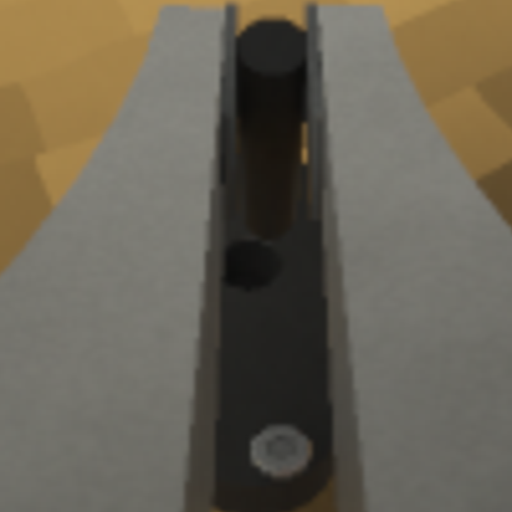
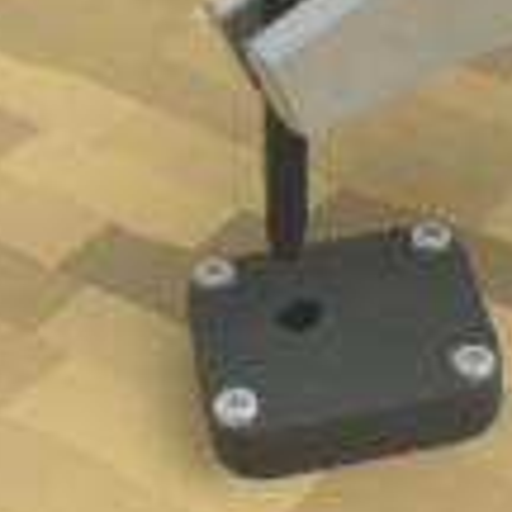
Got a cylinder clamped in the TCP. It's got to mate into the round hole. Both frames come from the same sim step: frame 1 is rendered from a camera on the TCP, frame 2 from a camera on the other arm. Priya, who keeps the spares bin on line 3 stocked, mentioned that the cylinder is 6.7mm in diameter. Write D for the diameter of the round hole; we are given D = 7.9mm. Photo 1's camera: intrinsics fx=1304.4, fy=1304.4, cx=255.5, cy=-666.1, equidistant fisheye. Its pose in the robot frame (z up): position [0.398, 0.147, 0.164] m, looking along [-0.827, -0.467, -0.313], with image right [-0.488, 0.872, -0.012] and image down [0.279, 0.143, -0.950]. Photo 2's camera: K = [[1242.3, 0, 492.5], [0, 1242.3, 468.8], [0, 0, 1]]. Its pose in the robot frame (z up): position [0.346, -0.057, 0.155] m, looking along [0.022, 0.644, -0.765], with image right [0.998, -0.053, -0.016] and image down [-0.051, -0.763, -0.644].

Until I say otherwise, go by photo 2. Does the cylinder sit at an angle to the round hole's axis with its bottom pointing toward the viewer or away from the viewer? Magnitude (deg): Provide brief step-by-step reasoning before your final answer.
If it were straight, the cylinder would be seen about 51° from end-on
It's seen about 55° from end-on
Its top leans 55 - 51 = 4° away from the viewer, so its bottom points toward the viewer
Final answer: 4 deg toward
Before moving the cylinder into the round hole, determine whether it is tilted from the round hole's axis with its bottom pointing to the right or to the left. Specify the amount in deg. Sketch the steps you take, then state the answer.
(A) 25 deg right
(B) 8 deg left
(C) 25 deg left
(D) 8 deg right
Bottom at (286, 255)
30 mm back along its center line: (285, 85)
If it were straight, that would be at (256, 95)
The difference has a component of 30.6 px to the right
At about 6.89 px/mm, that's 30.6 / 6.89 = 4.4 mm
Its top leans asin(4.4 / 30) = 8° that way, so its bottom points to the left
Final answer: B
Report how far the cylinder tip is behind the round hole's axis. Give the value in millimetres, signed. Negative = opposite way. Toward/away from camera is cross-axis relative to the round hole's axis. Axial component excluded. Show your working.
Photo 2: bottom at (286, 255), round hole at (298, 313)
Photo 1: bottom at (268, 224), round hole at (248, 263)
Let g be the gap along the axis, d the offset away from photo 2's camera, and s the offset to the right in photo 2
s ≈ -0.3 mm
In photo 2 it looks 9.7 mm out along the axis: 0.74 g + 0.67 d = 9.7
In photo 1 it looks 2.5 mm across the axis (right is positive): 0.93 d - 0.36 s = 2.5
Solving: g = 10.8 mm, d = 2.6 mm
Final answer: +2.6
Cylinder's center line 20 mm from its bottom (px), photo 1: (270, 155)
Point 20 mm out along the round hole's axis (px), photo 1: (246, 179)
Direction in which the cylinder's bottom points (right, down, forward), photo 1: [0.00, 0.89, 0.46]
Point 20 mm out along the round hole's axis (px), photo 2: (281, 219)
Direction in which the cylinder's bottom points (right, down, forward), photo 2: [-0.11, 0.71, 0.69]
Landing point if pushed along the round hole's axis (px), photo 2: (295, 303)
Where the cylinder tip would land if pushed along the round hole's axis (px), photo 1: (269, 266)
